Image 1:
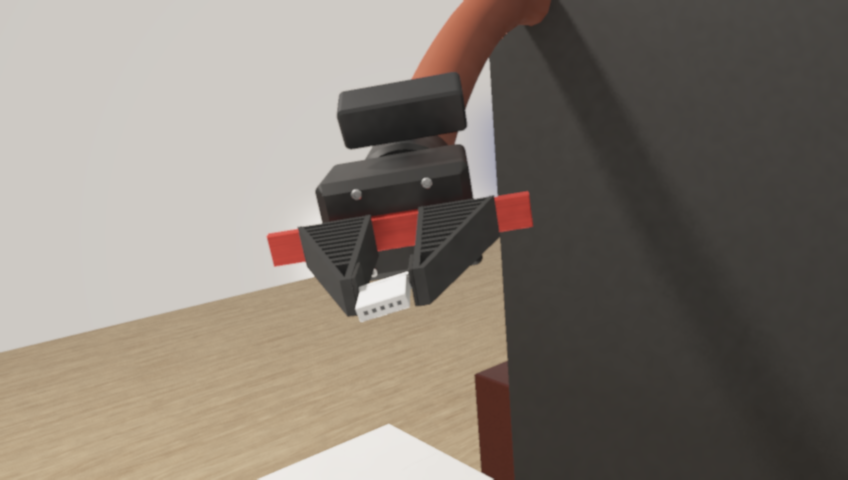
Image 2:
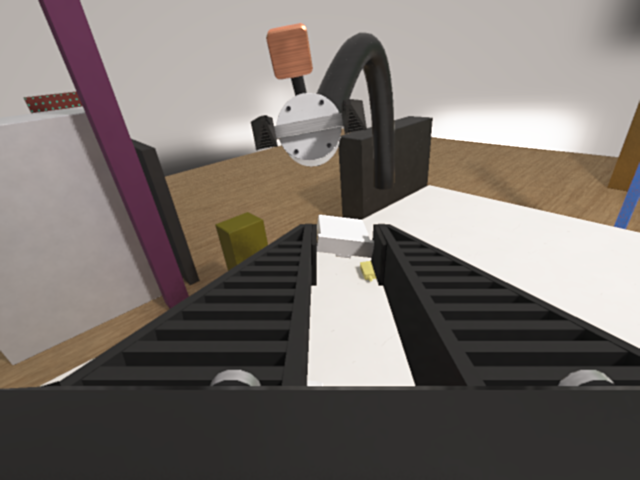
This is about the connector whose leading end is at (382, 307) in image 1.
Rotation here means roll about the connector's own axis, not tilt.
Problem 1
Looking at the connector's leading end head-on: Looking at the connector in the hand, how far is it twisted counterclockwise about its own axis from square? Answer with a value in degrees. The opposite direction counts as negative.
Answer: 8
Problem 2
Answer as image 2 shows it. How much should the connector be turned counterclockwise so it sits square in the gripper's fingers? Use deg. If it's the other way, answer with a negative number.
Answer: 8
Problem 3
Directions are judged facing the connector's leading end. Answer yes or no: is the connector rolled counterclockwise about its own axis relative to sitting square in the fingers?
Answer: Yes
